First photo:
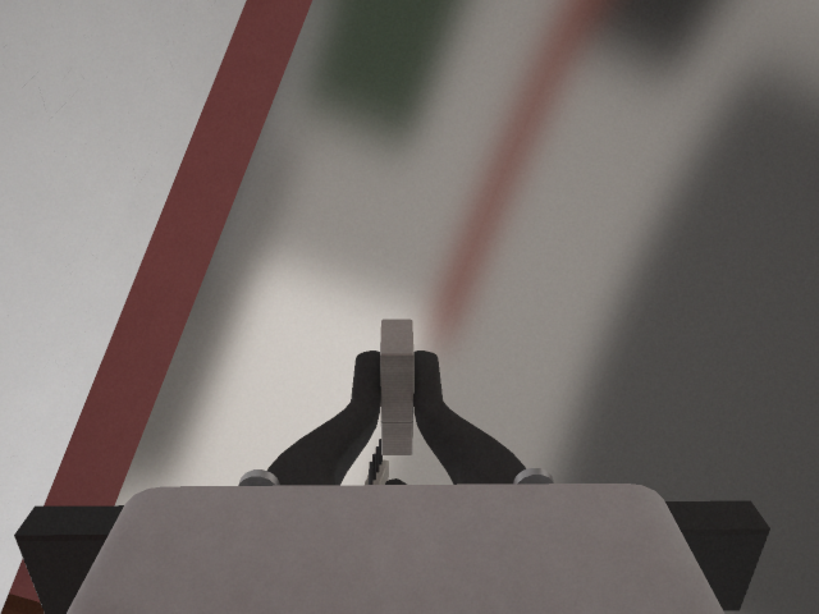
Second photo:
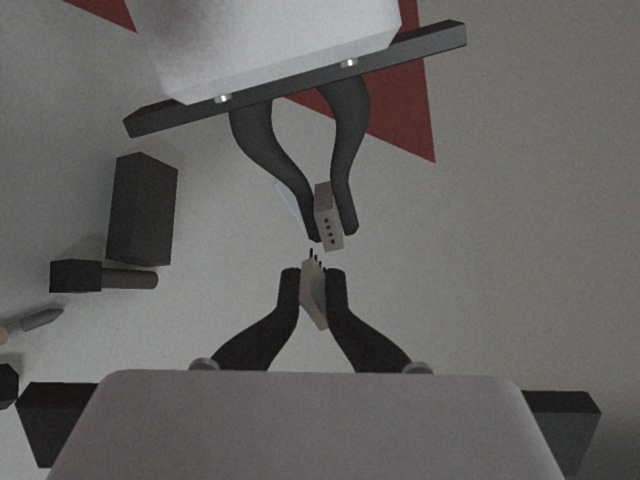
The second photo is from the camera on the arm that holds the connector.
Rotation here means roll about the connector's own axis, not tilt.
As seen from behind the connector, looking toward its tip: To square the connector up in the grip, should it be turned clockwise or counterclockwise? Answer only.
clockwise
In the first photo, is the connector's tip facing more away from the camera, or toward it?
toward
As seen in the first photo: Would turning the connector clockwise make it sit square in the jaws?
no
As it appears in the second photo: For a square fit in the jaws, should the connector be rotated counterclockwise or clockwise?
clockwise
